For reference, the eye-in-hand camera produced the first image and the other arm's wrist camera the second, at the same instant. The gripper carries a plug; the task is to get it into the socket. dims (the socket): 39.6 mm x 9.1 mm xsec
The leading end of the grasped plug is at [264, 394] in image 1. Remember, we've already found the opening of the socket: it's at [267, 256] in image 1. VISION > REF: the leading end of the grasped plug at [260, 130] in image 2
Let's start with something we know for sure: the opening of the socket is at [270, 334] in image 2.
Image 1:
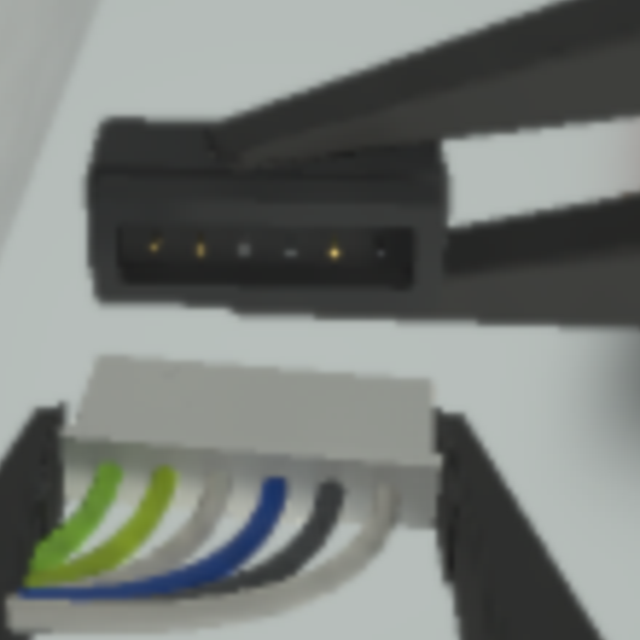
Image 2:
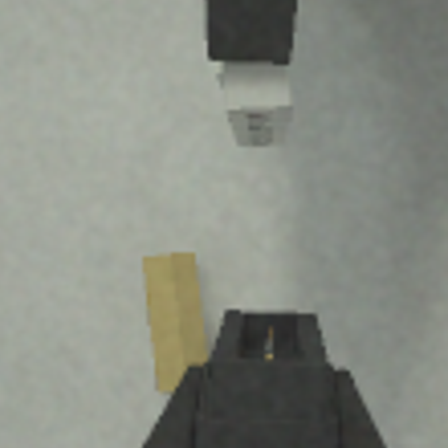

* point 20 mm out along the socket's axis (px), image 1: [267, 333]
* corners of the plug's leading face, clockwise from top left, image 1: [95, 352], [436, 378], [429, 436], [99, 410]
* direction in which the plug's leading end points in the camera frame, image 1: [0.10, -0.62, 0.78]
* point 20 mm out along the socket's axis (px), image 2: [274, 200]
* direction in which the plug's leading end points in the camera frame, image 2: [0.06, 0.99, 0.09]
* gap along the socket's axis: 30.0 mm
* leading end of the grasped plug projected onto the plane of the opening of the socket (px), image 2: [254, 333]
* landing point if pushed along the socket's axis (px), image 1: [264, 272]
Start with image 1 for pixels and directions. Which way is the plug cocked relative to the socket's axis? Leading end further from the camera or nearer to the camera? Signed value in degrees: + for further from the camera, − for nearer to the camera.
-5
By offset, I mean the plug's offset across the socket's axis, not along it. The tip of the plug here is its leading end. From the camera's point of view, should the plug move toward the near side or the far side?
Toward the near side.
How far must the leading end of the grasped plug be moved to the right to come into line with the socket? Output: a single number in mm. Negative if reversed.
0.4
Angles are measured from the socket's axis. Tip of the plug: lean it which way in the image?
Left
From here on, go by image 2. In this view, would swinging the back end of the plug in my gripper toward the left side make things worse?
Yes
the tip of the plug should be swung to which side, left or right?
left
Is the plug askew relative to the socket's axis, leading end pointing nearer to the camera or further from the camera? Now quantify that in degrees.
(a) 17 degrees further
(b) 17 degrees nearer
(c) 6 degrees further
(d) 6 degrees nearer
d
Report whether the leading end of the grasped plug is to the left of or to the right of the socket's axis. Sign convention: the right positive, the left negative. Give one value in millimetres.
-2.4
